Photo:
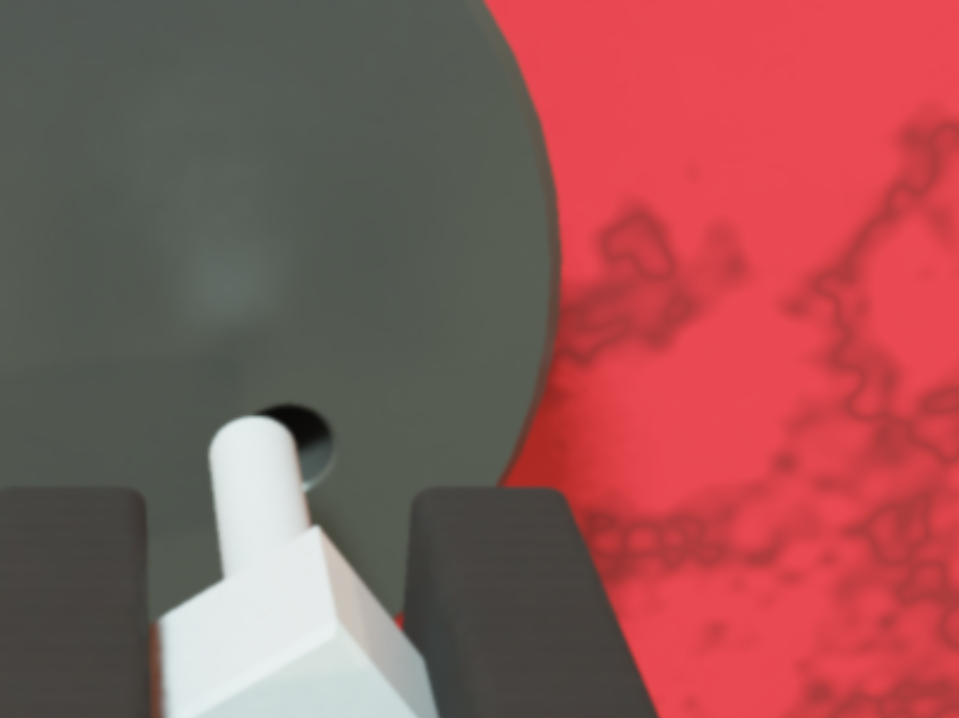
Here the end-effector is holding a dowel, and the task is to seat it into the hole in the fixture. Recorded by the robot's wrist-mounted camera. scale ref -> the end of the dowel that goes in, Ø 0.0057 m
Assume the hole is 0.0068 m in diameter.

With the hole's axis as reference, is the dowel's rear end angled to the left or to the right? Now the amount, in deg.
1 degree right
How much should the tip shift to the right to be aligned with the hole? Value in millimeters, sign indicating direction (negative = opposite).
2.3
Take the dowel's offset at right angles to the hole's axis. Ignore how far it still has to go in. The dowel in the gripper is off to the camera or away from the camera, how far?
To the camera, 4.7 mm.
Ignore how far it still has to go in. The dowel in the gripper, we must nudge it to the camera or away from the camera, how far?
Away from the camera, 4.7 mm.
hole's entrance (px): (286, 449)
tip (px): (252, 452)
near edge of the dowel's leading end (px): (247, 416)
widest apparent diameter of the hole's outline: 95 px
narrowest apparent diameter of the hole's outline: 81 px
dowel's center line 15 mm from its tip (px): (273, 581)
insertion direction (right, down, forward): [0.00, -0.43, 0.90]
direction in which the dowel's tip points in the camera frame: [-0.02, -0.44, 0.90]
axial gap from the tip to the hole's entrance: 7.7 mm
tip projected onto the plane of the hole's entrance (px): (245, 397)
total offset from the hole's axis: 5.2 mm
